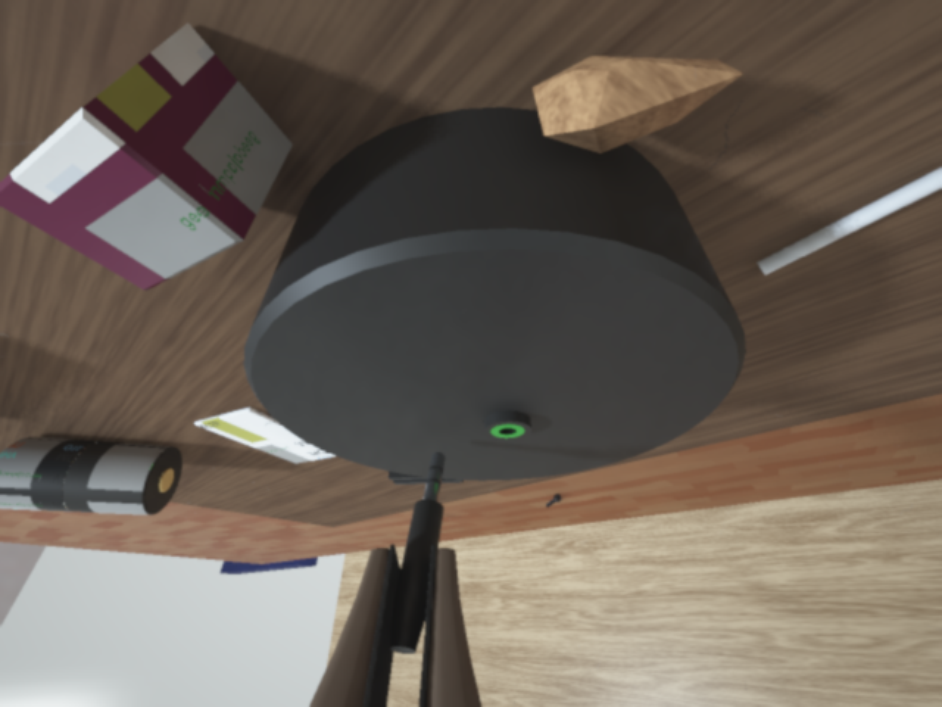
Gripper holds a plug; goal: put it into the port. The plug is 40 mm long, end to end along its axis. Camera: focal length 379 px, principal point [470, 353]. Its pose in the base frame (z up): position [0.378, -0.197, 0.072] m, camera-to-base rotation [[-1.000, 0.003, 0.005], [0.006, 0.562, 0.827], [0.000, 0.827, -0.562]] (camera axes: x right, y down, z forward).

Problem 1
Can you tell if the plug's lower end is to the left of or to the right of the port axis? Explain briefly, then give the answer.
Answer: Tip at [438, 455], port at [507, 431]
Gap along the axis ≈ 2.0 mm
Pushed straight in, it lands at [439, 447]
Its miss has a component of 68.3 px to the left
Scale that way ≈ 4.08 px/mm
Offset = 68.3 / 4.08 = 16.7 mm
=> left

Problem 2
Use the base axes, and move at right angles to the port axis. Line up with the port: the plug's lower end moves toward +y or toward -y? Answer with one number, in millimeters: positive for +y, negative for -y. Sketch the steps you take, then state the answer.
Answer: Move to the right ≈ 16.7 mm, along [-1.00, 0.00, 0.00]
Move away from the viewer ≈ -10.6 mm, along [0.00, 1.00, 0.00]
y: 16.7 × 0.0 + -10.6 × 1.0 = -10.6 mm
=> -10.6

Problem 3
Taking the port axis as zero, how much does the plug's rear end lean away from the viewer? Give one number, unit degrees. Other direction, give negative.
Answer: -16

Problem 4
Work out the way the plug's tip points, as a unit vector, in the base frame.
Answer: [-0.09, 0.28, -0.96]

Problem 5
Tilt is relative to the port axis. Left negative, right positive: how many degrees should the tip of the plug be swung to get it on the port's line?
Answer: -5°

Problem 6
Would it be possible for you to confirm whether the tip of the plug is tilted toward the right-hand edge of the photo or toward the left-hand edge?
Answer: It is tilted toward the right-hand edge.

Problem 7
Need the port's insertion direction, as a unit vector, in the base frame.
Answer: [0.00, 0.00, -1.00]

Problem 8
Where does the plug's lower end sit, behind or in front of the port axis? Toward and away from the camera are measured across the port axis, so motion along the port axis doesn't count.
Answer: behind

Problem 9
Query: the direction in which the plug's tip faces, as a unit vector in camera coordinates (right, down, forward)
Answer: [0.09, -0.63, 0.77]

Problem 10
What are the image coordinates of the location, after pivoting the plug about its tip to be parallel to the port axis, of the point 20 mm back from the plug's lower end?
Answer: [434, 542]

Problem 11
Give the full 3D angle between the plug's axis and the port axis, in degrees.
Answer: 17
